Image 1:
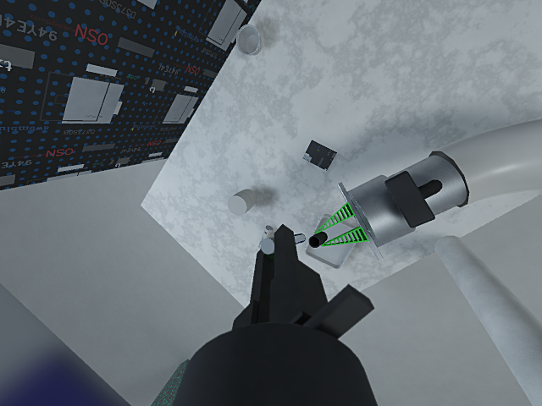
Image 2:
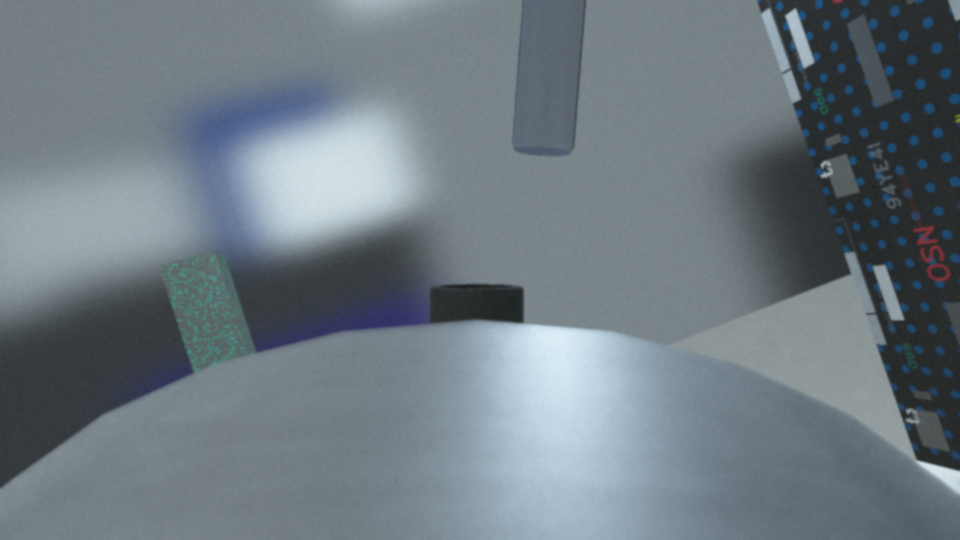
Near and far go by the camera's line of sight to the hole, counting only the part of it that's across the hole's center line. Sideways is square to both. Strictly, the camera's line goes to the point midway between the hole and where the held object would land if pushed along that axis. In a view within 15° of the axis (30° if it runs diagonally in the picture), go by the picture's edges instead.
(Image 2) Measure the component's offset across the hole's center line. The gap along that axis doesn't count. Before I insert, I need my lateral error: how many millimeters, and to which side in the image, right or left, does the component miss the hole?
11.1 mm, right

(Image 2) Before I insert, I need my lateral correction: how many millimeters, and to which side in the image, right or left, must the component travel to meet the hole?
11.1 mm, left

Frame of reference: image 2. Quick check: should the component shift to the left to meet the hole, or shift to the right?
It should shift to the left.

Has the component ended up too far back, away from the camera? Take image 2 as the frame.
Yes

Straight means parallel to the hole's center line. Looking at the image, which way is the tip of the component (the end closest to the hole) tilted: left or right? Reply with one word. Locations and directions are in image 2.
left

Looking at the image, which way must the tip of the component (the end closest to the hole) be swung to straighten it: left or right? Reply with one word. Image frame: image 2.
right
